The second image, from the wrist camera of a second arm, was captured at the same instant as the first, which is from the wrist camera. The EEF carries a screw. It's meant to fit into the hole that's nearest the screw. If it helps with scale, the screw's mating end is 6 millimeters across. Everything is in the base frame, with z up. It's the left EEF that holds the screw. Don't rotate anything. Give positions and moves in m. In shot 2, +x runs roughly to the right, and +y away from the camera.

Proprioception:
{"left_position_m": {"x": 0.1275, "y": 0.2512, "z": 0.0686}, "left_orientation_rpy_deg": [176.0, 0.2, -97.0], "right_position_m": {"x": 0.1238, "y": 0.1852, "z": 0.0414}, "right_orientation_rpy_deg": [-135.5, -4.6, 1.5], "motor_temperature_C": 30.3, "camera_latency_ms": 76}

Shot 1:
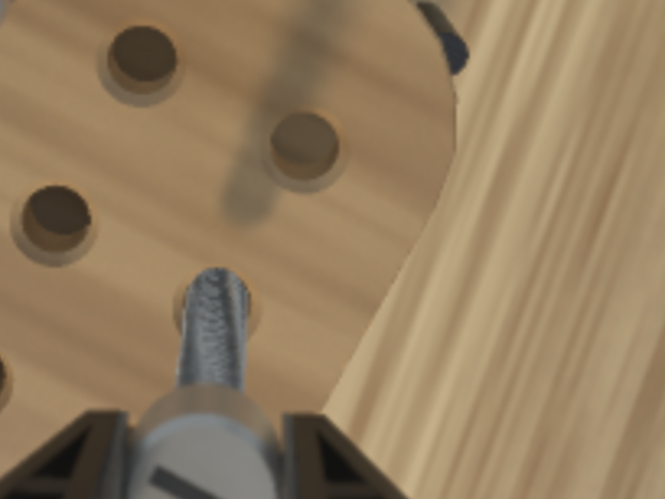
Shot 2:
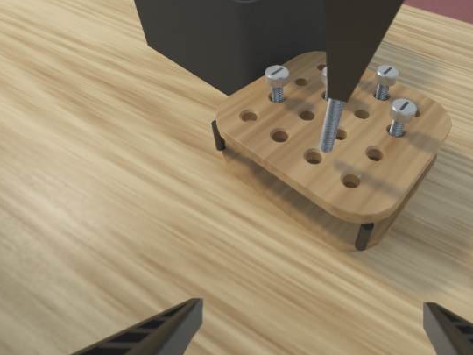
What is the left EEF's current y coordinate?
0.2512
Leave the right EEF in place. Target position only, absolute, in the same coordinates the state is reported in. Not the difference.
{"x": 0.1238, "y": 0.1852, "z": 0.0414}
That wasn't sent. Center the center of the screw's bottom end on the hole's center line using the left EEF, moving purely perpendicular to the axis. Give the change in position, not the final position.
{"x": -0.0044, "y": 0.0007, "z": 0.0000}
